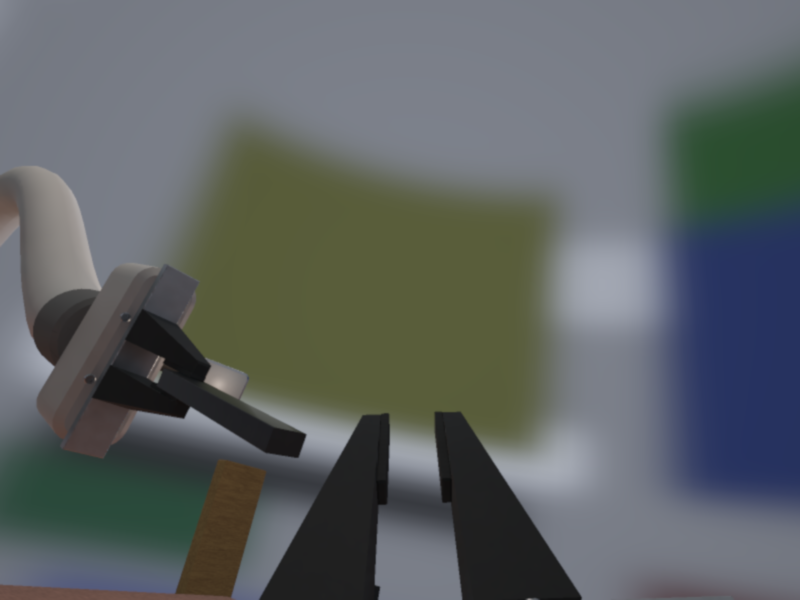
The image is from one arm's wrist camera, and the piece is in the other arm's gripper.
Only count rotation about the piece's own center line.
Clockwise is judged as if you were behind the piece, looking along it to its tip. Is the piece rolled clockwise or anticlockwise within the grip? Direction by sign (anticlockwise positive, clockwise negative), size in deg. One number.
-6

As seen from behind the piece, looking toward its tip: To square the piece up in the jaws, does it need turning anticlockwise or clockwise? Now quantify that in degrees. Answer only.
6 deg anticlockwise

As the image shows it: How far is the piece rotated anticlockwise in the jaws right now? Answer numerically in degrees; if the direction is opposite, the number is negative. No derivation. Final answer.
6
